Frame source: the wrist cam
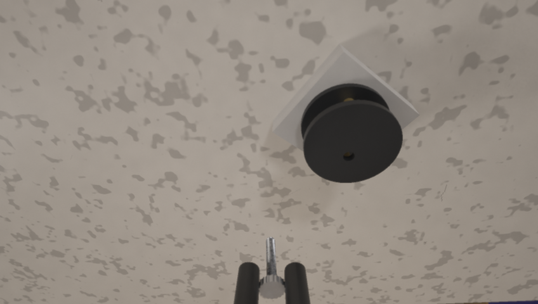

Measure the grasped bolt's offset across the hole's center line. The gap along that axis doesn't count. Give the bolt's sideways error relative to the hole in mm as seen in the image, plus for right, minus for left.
-37 mm
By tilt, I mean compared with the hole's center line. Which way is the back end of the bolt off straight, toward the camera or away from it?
Toward the camera, by 9°.
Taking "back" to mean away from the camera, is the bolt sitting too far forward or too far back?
too far back
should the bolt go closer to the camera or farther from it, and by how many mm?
closer to the camera, 26 mm
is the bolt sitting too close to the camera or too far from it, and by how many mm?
too far from the camera, 26 mm
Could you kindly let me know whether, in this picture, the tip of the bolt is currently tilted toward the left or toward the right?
The tip is tilted toward the left.
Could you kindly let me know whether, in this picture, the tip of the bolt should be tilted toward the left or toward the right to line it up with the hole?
The tip should be tilted toward the right.
